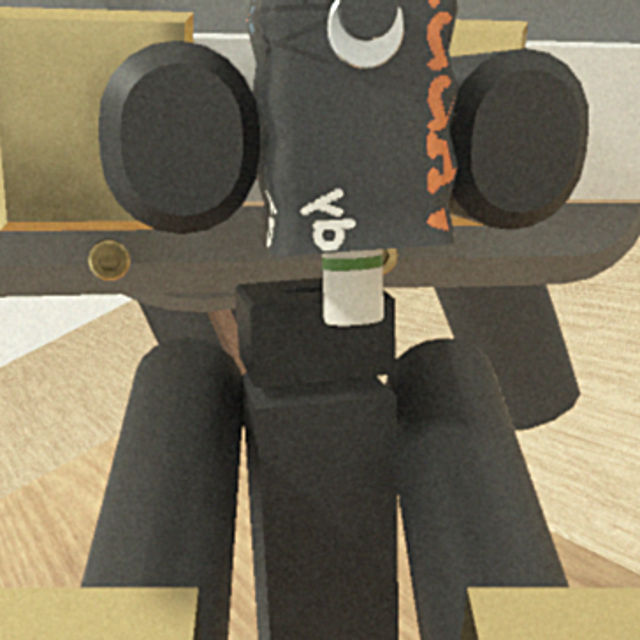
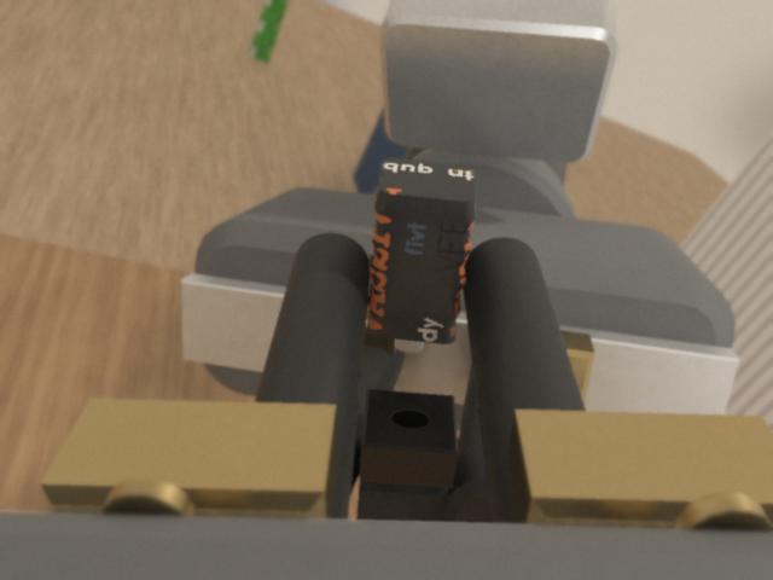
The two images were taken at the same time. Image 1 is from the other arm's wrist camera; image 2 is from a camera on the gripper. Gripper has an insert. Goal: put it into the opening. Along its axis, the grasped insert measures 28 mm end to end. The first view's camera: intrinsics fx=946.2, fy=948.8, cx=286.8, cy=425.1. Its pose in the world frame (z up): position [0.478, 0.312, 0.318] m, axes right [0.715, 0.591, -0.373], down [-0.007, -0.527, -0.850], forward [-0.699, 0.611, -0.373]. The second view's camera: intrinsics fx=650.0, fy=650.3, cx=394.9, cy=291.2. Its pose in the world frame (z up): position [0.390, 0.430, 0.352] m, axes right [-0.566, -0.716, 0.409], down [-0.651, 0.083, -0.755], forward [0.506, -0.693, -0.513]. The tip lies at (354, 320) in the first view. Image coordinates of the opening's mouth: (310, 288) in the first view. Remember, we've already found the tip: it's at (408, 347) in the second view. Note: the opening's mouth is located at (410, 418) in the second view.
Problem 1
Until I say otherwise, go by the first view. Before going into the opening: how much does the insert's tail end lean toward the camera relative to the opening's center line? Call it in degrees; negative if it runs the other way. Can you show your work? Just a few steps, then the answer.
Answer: If it were straight, the insert would be seen about 77° from end-on
It's seen about 77° from end-on
Its tail end leans 77 - 77 = 0°
Answer: 0

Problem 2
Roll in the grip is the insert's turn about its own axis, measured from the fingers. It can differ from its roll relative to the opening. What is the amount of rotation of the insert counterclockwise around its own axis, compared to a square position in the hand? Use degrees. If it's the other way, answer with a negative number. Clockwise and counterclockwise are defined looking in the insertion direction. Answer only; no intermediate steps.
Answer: -3

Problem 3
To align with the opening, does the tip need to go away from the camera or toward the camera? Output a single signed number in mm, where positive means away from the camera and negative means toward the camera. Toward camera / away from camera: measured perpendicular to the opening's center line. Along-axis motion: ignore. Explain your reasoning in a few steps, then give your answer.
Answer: The first view: tip at (354, 320), opening at (310, 288)
The second view: tip at (408, 347), opening at (410, 418)
Let g be the gap along the axis, d the offset away from the first view's camera, and s the offset to the right in the first view
s ≈ 3.3 mm
In the first view it looks -2.5 mm out along the axis: 0.98 g + 0.19 d = -2.5
In the second view it looks 10.3 mm out along the axis: 0.7 g - 0.71 d + 0.09 s = 10.3
Solving: g = 0.2 mm, d = -13.9 mm
Answer: 13.9

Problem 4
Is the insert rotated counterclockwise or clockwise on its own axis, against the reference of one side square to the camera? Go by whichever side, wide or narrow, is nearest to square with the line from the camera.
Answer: Counterclockwise
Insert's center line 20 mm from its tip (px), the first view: (346, 24)
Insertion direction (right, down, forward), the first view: [0.05, 0.94, 0.32]
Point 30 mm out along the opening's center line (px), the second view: (436, 217)
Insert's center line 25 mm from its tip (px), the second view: (426, 196)
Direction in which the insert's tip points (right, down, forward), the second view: [-0.08, 0.82, 0.57]
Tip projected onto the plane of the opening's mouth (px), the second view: (408, 347)
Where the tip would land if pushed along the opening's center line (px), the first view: (354, 322)
